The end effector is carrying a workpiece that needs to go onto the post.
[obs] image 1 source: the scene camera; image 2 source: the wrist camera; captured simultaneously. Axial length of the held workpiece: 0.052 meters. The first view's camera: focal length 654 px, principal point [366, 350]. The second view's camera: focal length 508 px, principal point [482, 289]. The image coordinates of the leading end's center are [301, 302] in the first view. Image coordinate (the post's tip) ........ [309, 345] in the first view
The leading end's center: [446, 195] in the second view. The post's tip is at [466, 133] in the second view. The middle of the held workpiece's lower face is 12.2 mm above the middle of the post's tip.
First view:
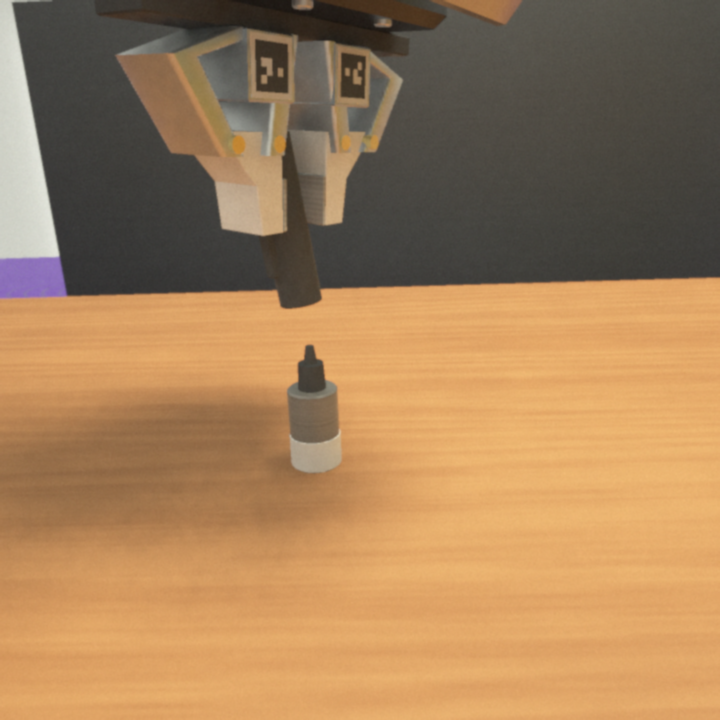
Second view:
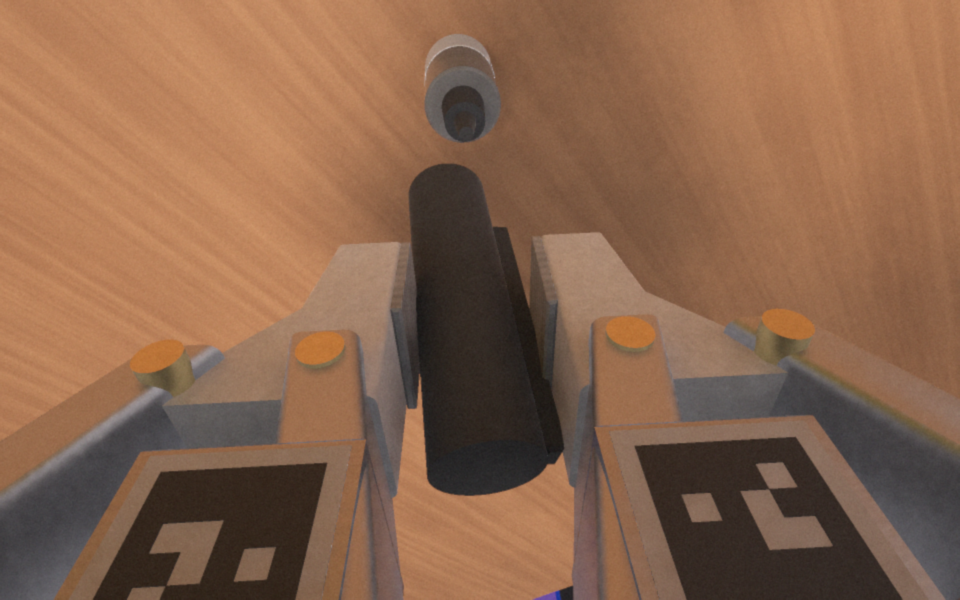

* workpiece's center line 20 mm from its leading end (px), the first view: [288, 241]
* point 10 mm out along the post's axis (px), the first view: [307, 315]
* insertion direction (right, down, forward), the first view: [0.03, 0.94, 0.33]
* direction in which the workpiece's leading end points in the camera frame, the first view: [0.17, 0.94, 0.30]
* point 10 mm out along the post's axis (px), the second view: [469, 155]
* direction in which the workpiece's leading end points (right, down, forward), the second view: [-0.14, -0.72, 0.68]
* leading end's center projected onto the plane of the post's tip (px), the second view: [445, 165]
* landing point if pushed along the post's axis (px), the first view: [303, 338]
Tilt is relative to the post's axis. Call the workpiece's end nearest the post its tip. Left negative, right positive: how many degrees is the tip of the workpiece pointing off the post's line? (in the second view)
-3.4°
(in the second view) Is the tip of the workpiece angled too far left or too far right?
Too far left
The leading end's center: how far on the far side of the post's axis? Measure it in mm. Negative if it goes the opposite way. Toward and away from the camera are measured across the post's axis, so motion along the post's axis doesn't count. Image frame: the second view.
6.3
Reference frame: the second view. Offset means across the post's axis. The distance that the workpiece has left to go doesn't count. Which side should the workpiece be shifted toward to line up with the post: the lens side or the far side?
the lens side
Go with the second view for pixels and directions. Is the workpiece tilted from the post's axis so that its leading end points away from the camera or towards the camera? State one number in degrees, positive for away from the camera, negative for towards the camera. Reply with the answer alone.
-7.0
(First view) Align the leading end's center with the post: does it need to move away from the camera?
no
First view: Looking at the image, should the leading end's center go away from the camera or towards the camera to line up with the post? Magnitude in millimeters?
towards, 7.7 mm
